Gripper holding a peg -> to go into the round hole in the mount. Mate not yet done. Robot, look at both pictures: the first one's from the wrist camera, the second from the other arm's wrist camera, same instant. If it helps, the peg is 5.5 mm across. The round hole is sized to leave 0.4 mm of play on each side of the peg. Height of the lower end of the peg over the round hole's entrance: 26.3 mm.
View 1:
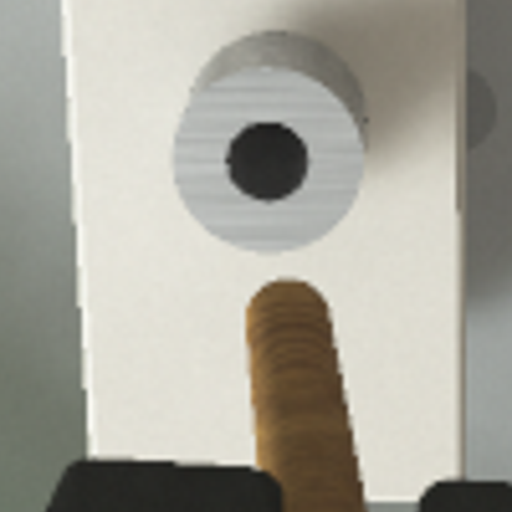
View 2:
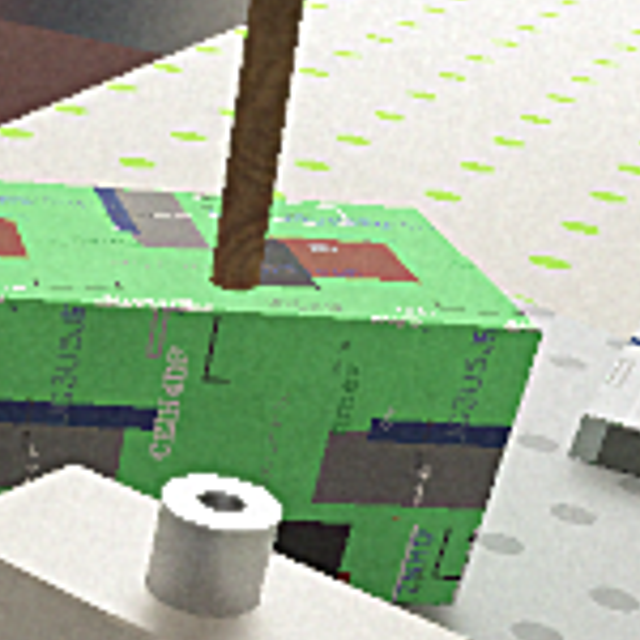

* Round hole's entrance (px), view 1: x=267, y=161
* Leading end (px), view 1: x=287, y=318
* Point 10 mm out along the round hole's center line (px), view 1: x=259, y=201
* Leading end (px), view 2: x=234, y=281
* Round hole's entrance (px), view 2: x=221, y=501
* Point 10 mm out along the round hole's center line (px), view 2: x=239, y=423
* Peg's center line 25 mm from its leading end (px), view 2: x=271, y=40
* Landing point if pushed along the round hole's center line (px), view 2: x=189, y=499
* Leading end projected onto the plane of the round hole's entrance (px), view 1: x=305, y=198

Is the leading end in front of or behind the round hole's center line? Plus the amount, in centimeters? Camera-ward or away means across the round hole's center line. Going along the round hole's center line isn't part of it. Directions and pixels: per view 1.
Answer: Behind, 0.23 cm

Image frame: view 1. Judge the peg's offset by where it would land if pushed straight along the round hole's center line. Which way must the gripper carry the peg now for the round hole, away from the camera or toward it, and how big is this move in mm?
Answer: Toward the camera, 2.3 mm.

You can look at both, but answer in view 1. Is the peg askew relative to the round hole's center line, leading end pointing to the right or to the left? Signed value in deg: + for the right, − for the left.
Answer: -6

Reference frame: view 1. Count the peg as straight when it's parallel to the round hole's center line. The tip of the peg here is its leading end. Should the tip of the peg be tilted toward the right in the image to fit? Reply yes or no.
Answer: yes

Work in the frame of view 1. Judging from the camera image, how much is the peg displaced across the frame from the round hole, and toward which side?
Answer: 3.3 mm toward the right

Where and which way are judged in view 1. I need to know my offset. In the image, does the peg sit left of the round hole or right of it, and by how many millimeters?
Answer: Right of it, 3.3 mm

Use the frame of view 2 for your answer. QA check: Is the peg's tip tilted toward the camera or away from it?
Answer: The tip is tilted 5° away from the camera.

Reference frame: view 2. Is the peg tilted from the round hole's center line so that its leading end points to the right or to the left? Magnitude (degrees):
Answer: Right, 3 deg

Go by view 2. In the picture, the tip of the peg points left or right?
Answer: right
